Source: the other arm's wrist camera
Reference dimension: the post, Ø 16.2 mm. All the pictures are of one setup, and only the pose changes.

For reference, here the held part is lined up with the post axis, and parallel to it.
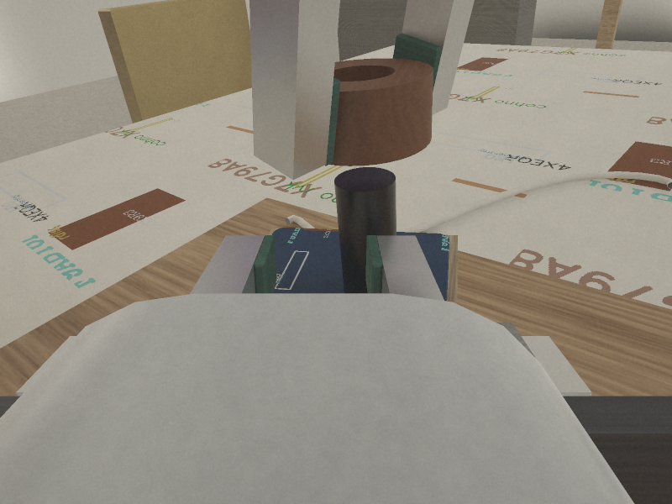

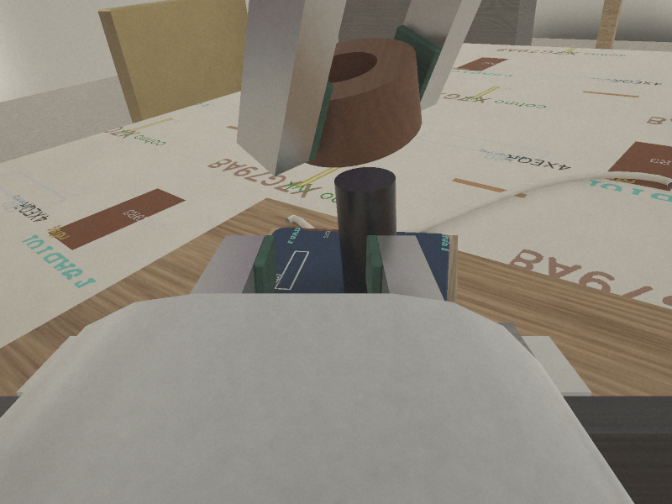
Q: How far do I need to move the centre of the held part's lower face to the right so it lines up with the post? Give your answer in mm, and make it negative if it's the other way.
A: 2
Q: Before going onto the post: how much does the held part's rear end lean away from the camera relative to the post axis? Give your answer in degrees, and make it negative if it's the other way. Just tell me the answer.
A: -9.9
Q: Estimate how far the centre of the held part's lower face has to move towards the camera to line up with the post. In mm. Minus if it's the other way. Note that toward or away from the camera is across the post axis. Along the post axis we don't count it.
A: 2
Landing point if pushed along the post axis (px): (356, 176)
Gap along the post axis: 13 mm

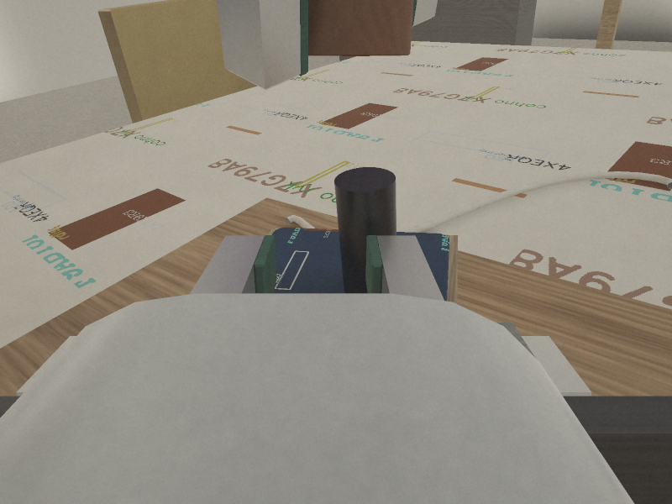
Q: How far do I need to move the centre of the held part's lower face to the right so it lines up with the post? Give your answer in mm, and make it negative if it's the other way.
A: 5
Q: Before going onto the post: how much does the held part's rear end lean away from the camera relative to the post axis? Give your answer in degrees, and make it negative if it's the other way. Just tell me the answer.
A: 8.4
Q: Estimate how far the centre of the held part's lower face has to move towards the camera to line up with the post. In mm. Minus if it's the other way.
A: 5
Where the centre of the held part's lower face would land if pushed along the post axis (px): (347, 173)
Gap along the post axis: 30 mm

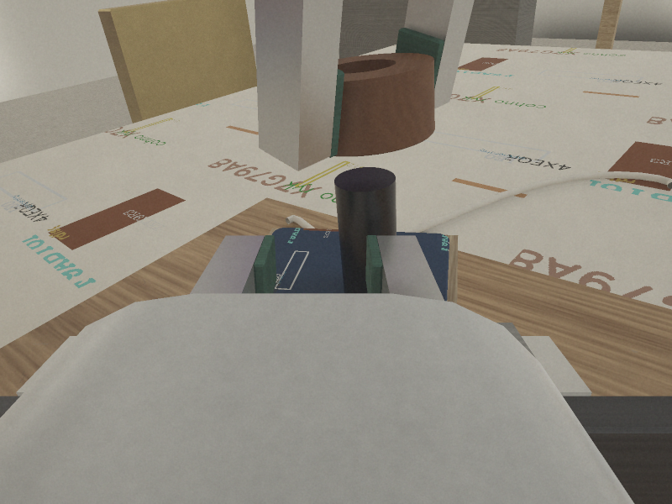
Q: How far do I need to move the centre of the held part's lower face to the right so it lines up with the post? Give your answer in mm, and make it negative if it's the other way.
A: -1
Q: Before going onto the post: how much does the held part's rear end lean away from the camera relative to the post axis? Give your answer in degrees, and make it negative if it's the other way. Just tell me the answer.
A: 1.9
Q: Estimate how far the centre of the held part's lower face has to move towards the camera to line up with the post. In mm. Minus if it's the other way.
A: 2
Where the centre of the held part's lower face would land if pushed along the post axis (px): (368, 175)
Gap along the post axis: 11 mm

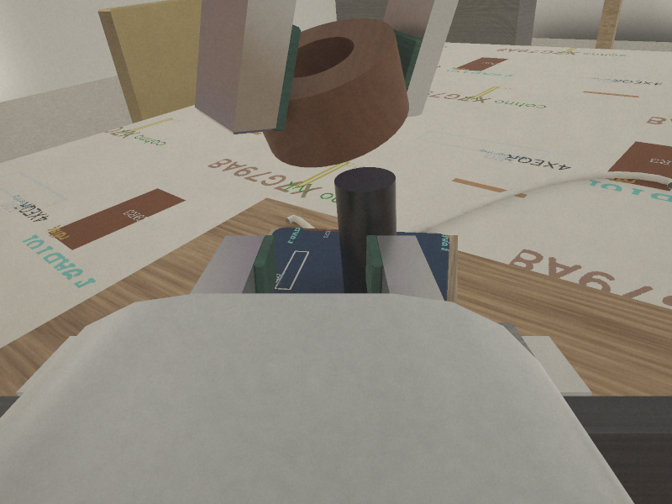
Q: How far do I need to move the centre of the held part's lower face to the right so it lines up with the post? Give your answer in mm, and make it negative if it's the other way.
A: 6
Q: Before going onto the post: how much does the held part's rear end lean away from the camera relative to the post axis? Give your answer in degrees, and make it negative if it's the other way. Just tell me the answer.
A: -13.7
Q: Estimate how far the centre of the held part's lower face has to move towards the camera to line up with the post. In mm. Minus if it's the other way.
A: -5
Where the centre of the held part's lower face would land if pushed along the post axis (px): (342, 188)
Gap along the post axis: 17 mm

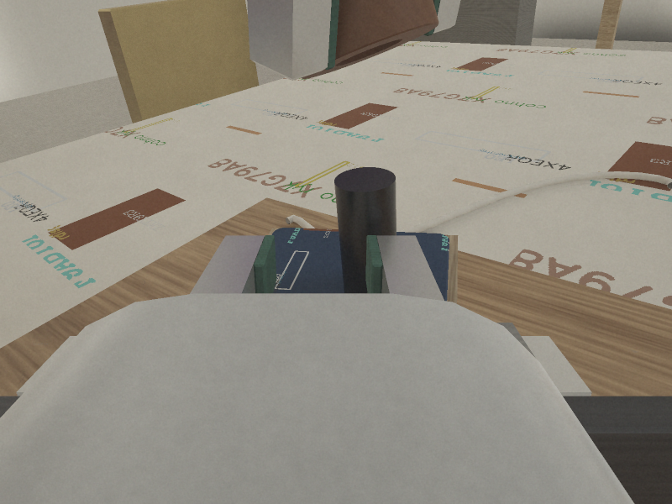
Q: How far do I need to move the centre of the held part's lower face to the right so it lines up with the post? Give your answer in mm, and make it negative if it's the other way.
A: -2
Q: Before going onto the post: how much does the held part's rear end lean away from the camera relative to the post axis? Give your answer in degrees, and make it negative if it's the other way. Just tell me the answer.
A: 14.2
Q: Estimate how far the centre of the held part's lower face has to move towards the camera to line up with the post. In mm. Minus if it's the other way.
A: 3
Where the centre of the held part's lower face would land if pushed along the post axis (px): (373, 173)
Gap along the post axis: 30 mm

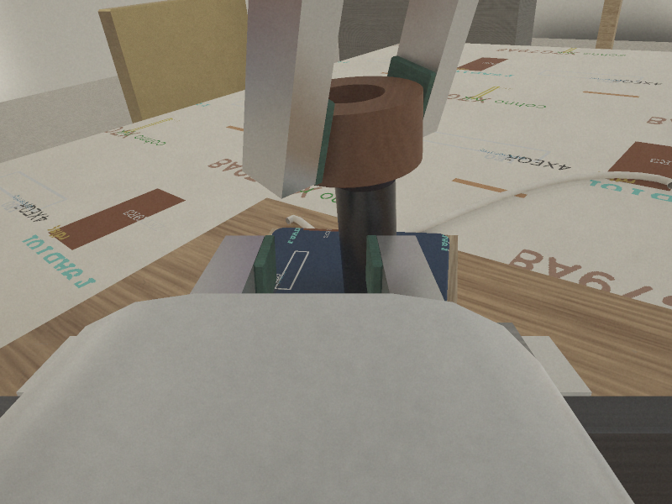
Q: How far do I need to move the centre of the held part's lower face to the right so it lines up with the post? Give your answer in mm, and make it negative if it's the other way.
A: 2
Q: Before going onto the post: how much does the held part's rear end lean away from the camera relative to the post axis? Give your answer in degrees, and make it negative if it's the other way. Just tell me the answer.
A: -0.3
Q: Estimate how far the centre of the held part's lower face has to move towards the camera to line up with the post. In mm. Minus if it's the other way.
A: -3
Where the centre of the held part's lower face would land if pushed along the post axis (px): (355, 183)
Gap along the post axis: 7 mm

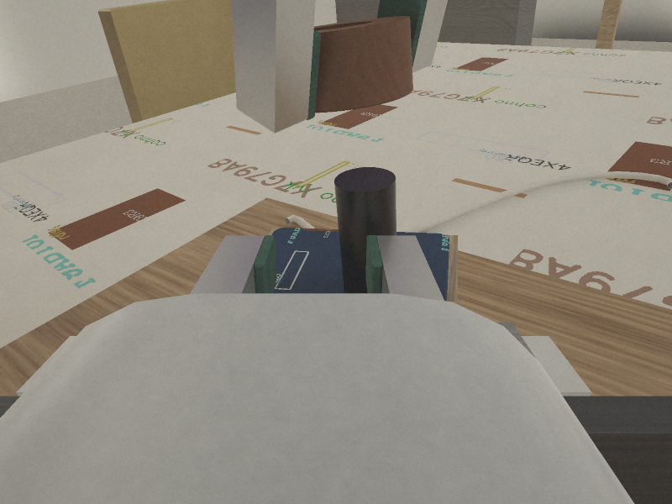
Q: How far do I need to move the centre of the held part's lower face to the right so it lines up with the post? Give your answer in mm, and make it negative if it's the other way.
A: 4
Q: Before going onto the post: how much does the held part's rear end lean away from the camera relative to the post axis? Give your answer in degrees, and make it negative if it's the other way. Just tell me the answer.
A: 3.8
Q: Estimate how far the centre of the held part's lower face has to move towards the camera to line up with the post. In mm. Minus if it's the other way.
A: 7
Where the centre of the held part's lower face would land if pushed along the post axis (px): (350, 169)
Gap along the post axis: 20 mm
